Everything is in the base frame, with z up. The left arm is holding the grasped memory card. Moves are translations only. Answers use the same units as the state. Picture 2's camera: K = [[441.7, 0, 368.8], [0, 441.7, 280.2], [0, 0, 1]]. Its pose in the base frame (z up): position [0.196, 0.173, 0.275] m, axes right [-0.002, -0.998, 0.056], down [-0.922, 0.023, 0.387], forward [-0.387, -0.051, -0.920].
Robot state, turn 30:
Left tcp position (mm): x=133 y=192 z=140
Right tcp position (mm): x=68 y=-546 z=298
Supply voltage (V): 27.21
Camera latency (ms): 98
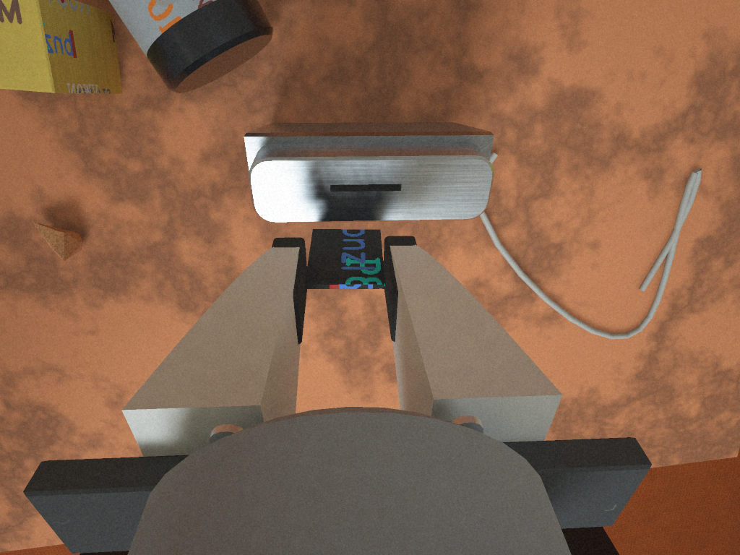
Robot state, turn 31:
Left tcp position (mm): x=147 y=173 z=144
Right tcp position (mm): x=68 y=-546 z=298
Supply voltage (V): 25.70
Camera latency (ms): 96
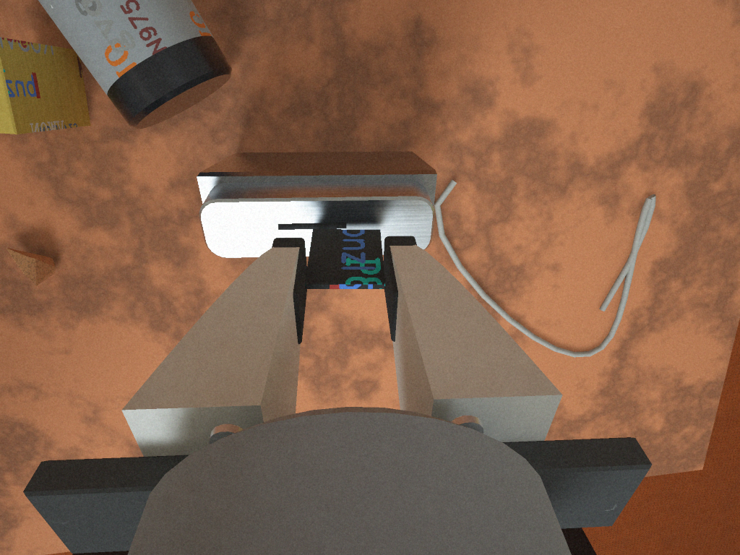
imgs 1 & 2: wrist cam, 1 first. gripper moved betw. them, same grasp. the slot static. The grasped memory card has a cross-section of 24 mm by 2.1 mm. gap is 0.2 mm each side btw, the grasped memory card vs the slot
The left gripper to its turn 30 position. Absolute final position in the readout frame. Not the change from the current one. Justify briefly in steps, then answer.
Now at x=147 y=173 z=144
Move by x=-14 y=19 z=-4
x: 147 - 14 = 133
y: 173 + 19 = 192
z: 144 - 4 = 140
Answer: x=133 y=192 z=140

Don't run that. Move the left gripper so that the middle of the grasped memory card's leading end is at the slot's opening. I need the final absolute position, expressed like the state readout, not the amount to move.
x=149 y=185 z=142

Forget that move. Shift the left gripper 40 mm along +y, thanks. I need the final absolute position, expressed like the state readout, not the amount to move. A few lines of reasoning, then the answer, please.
Now at x=147 y=173 z=144
Move by x=0 y=40 z=0
x: 147 + 0 = 147
y: 173 + 40 = 213
z: 144 + 0 = 144
Answer: x=147 y=213 z=144
